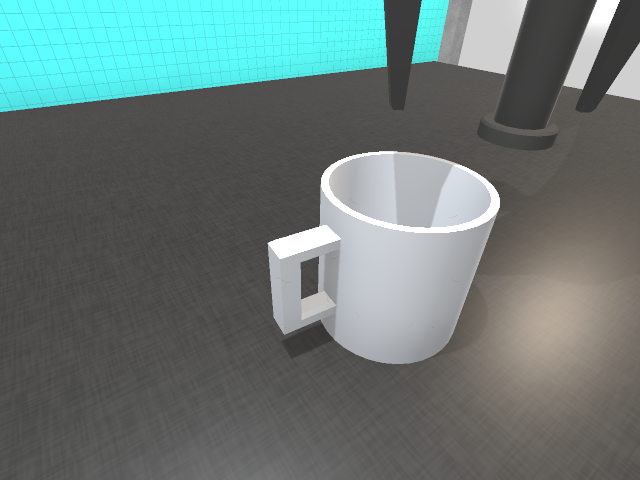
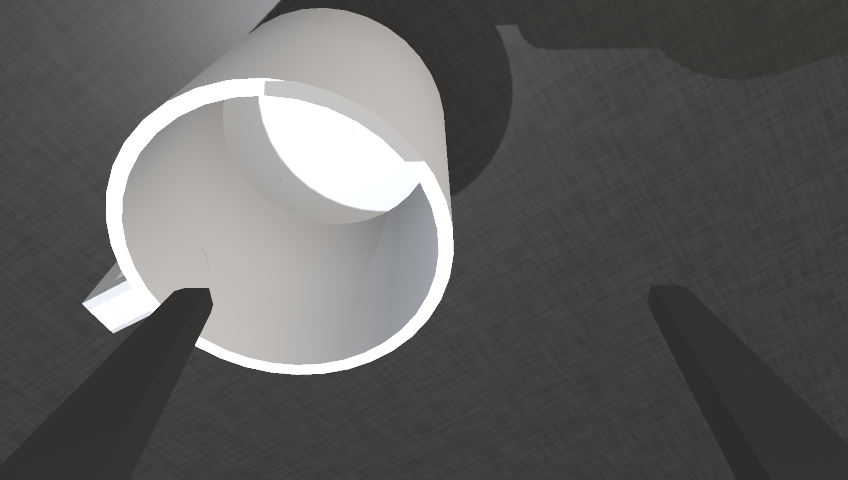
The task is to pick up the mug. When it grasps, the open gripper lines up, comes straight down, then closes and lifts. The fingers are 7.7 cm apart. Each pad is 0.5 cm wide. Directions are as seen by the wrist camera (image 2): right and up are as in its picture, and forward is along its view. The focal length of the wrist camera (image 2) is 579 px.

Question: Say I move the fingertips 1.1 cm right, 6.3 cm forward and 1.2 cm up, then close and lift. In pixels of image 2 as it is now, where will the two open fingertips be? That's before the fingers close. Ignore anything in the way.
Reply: (332, 234) and (602, 231)

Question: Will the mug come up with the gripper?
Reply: Yes.
